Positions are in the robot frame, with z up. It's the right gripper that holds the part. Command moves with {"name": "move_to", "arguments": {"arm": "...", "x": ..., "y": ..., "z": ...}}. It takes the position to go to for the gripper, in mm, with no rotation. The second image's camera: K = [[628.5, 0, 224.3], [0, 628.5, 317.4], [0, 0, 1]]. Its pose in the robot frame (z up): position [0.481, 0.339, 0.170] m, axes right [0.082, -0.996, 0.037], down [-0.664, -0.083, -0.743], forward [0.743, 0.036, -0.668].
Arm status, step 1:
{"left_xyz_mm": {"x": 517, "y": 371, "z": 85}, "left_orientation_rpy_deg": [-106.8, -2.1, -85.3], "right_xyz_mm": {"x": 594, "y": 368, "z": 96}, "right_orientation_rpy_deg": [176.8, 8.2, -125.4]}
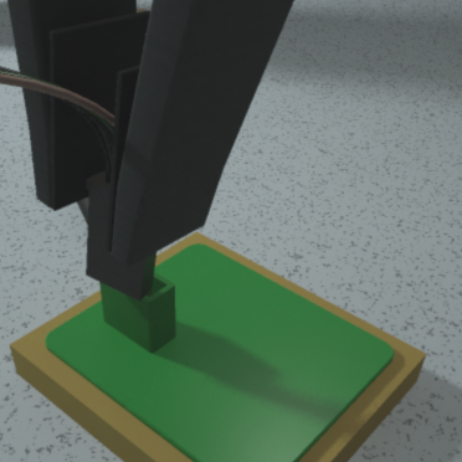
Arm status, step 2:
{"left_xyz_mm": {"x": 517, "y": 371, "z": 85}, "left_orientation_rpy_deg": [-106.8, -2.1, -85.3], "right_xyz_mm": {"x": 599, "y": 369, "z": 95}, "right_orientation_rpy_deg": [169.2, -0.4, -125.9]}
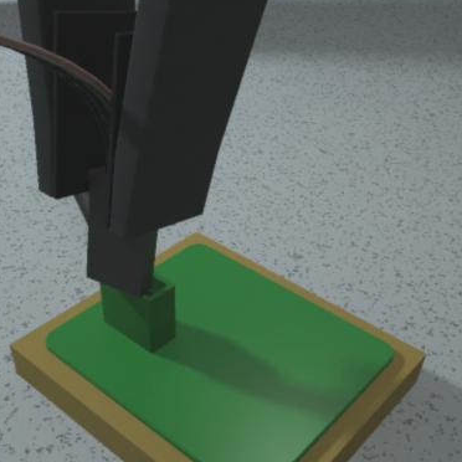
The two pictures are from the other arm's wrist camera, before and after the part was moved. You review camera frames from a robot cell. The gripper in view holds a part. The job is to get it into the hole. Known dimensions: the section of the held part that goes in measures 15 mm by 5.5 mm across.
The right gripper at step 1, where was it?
{"x": 594, "y": 368, "z": 96}

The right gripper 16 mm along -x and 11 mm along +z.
{"name": "move_to", "arguments": {"arm": "right", "x": 583, "y": 369, "z": 106}}
